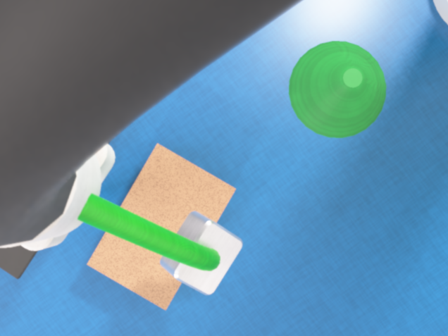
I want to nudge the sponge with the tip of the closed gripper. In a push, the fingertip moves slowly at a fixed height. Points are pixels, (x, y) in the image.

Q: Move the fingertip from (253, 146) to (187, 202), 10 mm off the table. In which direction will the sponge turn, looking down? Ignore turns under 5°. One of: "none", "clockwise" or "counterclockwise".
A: none
